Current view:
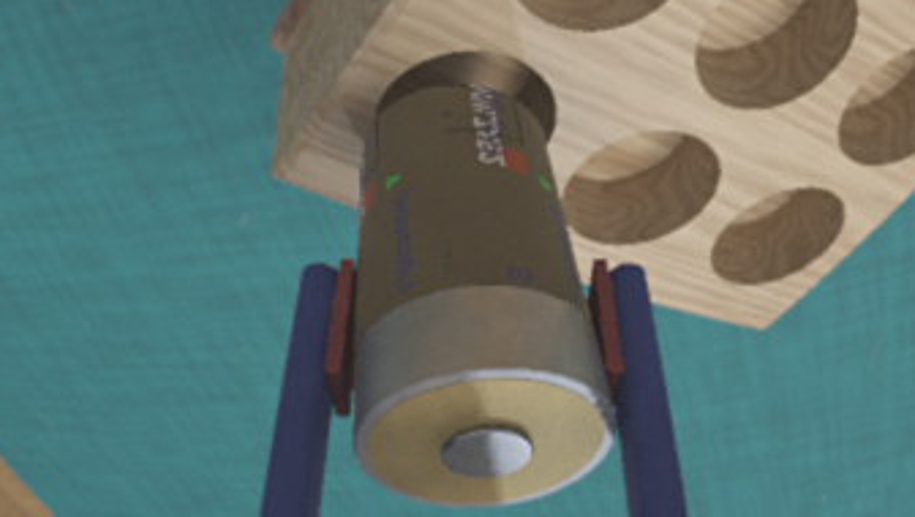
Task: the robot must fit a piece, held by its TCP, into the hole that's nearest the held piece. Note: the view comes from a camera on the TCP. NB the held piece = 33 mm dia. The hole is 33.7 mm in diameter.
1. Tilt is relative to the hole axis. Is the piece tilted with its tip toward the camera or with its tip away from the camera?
It's tilted 6° with its tip away from the camera.
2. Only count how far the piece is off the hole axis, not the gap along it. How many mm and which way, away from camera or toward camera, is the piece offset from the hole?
1.9 mm away from the camera.
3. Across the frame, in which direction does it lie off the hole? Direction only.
left
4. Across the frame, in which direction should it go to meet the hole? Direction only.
right
